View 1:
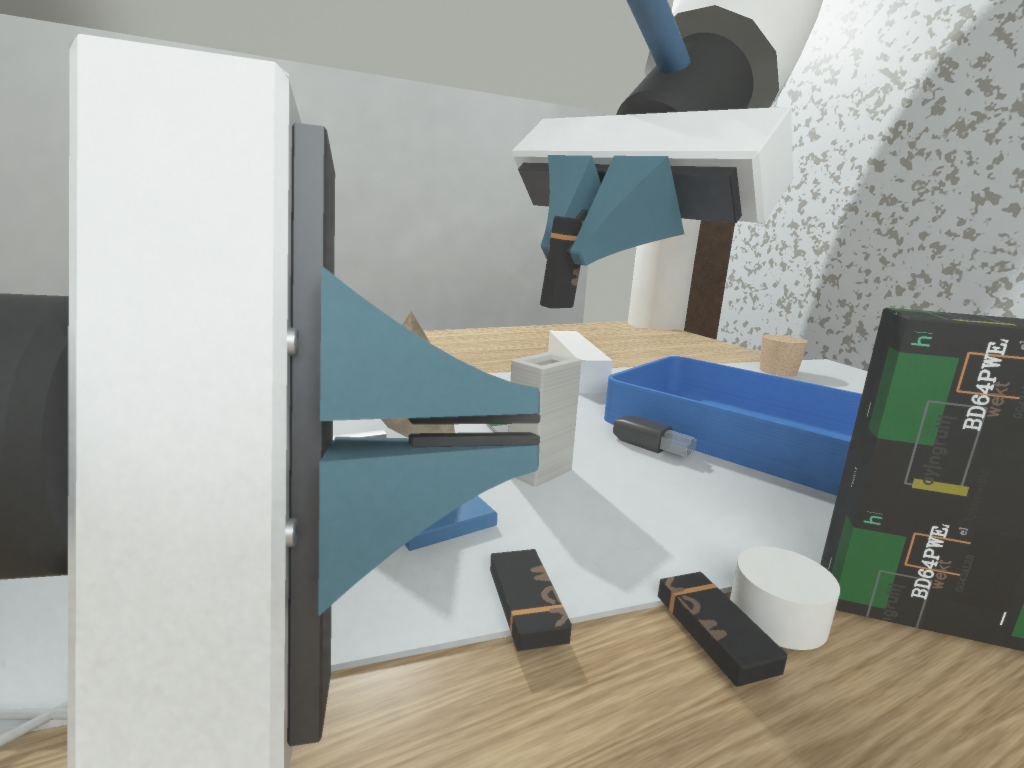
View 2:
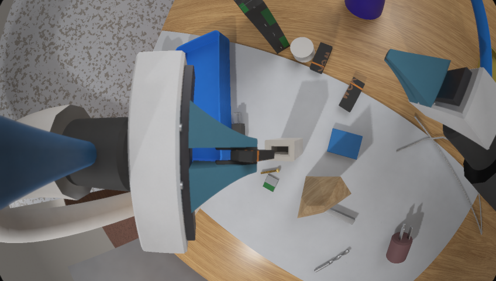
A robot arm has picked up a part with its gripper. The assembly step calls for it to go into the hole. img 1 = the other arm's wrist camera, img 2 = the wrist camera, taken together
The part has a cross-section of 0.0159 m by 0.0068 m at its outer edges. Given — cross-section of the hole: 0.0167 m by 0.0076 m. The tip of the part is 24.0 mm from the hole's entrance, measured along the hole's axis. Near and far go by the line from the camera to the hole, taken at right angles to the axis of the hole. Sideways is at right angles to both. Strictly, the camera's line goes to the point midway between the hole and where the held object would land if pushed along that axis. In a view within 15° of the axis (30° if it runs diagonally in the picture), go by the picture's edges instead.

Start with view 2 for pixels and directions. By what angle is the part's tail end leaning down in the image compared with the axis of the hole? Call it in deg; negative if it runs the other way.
-5
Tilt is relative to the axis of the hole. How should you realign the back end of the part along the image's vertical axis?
Tilt it down
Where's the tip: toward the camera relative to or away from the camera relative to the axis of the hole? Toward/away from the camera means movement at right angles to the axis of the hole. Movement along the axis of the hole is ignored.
Away
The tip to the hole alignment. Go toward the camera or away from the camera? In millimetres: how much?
Toward, 4.5 mm
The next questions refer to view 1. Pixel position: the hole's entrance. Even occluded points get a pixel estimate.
[547, 359]
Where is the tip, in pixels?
[556, 306]
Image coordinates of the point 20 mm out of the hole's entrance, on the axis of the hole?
[549, 316]
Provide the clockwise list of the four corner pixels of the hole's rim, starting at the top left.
[528, 360], [552, 355], [564, 358], [541, 364]
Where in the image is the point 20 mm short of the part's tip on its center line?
[564, 262]
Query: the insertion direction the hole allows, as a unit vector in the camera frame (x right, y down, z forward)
[-0.05, 0.96, 0.29]
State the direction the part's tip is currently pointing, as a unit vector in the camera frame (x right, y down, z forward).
[-0.14, 0.94, 0.30]
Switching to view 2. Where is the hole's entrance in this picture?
[279, 150]
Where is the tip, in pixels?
[265, 153]
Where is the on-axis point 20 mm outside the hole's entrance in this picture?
[272, 153]
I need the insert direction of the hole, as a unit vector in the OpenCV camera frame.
[0.44, -0.05, 0.90]
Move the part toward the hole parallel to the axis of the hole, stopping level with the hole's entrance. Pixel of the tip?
[274, 150]
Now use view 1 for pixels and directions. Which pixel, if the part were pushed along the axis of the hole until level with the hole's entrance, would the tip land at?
[552, 358]
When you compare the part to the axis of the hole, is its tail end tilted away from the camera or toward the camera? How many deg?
Toward, 1°
